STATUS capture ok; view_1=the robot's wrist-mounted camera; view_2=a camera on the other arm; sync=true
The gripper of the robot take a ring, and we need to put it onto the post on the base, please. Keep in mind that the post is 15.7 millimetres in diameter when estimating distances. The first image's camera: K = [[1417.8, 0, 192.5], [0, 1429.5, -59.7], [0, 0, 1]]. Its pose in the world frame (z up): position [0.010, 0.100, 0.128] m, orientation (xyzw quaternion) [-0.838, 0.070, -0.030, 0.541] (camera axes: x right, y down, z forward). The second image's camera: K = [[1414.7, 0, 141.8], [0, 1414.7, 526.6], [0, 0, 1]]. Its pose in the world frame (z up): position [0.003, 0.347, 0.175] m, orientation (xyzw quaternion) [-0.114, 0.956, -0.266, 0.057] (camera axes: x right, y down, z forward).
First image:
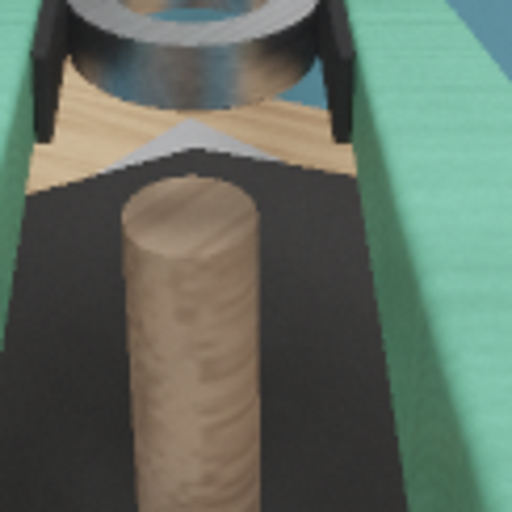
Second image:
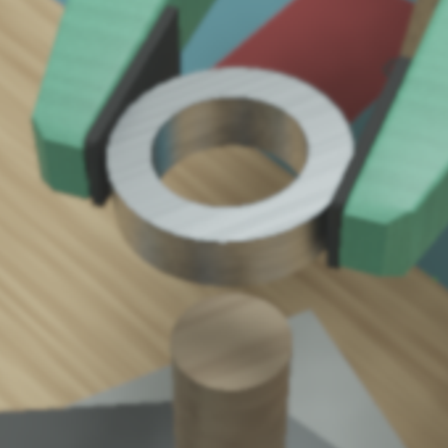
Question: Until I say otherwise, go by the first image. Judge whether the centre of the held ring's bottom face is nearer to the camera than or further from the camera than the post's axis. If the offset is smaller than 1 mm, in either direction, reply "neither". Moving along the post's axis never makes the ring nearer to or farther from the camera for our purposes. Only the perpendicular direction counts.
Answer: Nearer
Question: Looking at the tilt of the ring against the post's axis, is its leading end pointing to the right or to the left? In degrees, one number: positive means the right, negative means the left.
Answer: -1
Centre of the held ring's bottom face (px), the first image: (193, 46)
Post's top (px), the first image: (189, 215)
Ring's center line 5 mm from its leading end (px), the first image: (193, 4)
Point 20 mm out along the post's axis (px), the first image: (184, 62)
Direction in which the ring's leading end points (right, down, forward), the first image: [0.00, 0.91, 0.42]
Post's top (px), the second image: (231, 340)
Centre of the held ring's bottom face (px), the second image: (230, 200)
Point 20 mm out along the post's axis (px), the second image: (232, 231)
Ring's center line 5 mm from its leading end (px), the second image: (229, 168)
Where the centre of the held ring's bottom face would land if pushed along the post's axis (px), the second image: (229, 328)
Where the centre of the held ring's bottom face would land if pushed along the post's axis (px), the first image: (198, 224)
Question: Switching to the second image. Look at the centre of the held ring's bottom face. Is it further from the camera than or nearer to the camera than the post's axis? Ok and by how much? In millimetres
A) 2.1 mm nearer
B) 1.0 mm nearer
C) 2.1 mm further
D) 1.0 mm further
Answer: C
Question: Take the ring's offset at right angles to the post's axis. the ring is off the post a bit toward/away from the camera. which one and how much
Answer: away, 2.1 mm
